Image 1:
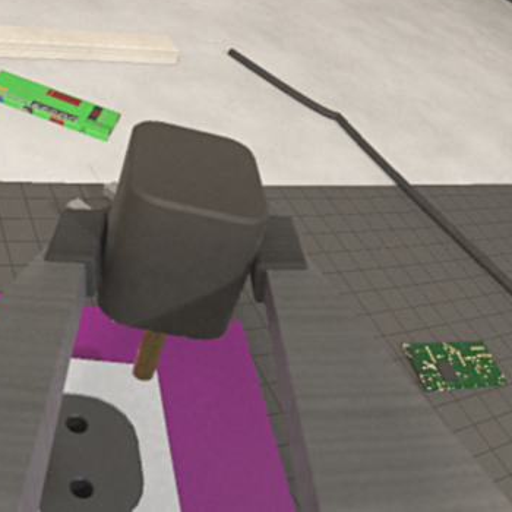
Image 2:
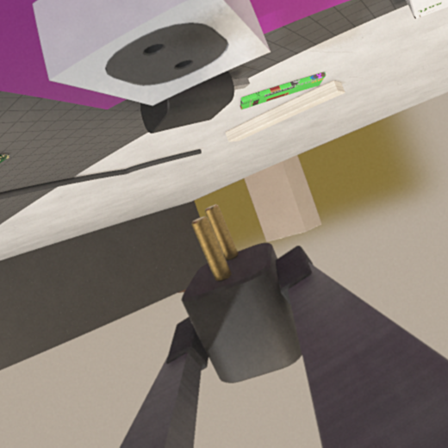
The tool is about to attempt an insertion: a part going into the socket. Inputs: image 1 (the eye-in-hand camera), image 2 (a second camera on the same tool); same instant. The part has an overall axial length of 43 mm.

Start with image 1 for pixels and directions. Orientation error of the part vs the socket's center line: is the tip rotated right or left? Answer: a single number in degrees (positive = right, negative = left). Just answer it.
+3
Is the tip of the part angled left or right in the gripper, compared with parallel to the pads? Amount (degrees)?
13 deg left
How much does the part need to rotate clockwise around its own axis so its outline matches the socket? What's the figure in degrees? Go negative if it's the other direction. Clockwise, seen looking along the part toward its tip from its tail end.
-9
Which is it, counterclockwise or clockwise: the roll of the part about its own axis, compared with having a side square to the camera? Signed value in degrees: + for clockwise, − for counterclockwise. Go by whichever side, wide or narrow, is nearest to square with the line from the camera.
-10
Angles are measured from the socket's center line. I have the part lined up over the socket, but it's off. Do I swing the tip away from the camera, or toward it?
Away from the camera.
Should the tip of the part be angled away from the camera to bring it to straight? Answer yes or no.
yes
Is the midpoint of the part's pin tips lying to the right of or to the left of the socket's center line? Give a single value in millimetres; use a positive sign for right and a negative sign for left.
+4.5
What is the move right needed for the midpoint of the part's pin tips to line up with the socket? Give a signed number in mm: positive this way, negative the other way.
-4.5
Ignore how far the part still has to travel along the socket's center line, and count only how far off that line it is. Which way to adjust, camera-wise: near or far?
Near.
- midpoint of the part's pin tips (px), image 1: (142,344)
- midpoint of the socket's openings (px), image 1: (79,455)
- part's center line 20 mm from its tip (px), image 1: (166,267)
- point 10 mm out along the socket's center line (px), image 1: (87,433)
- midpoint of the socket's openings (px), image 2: (169,57)
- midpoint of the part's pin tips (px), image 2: (205,212)
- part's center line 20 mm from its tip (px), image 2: (233,279)
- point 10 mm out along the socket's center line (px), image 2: (180,89)
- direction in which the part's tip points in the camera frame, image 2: [-0.37, -0.92, -0.14]
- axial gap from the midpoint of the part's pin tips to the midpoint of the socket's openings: 44.1 mm
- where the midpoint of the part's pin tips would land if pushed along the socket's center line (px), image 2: (155,65)
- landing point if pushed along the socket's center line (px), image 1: (98,456)
